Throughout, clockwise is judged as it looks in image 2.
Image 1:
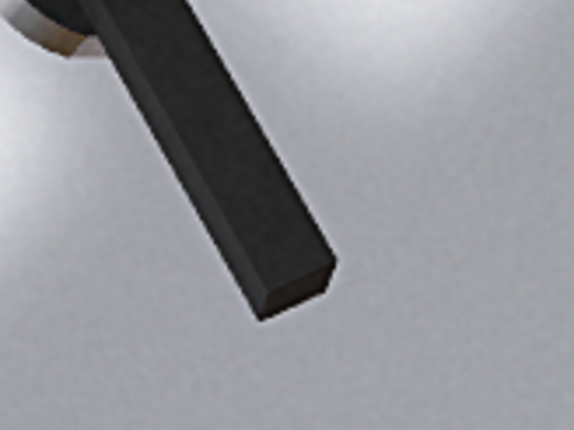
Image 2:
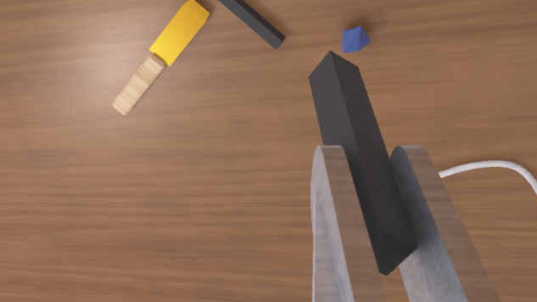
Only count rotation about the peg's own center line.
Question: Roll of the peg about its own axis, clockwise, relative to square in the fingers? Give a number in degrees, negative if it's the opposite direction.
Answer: 32

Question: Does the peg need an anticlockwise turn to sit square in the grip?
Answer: Yes
